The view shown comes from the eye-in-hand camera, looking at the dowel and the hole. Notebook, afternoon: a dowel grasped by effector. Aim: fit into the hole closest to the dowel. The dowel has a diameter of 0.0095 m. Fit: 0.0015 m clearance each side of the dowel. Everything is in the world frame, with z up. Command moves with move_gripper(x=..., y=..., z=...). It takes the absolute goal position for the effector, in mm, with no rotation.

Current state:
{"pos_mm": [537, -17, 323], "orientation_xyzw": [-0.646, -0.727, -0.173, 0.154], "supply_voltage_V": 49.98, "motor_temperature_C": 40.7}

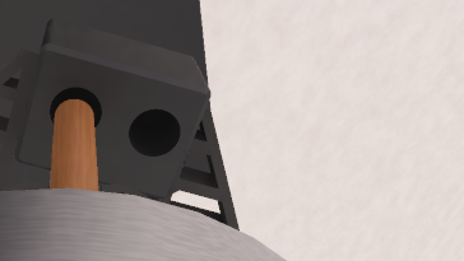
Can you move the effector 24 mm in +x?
move_gripper(x=561, y=-17, z=323)
